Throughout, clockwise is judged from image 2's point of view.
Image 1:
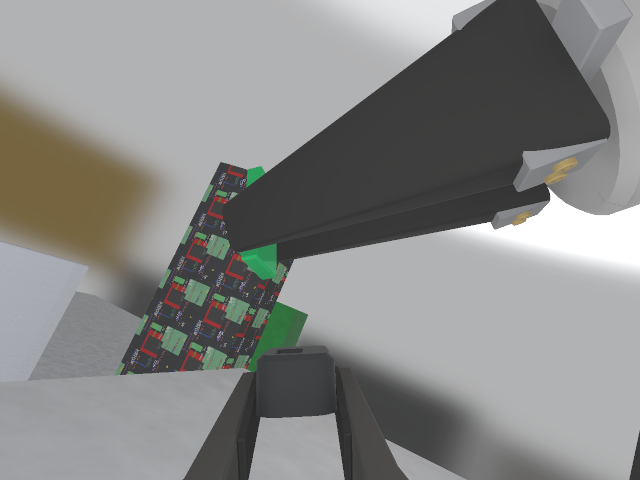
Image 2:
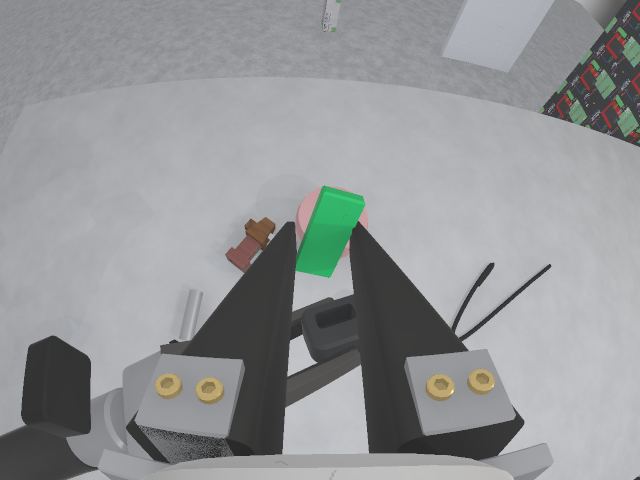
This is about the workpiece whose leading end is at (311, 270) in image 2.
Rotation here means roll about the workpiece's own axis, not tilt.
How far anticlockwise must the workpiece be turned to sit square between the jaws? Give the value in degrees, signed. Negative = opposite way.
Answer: -3

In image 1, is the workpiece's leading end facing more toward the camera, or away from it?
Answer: toward
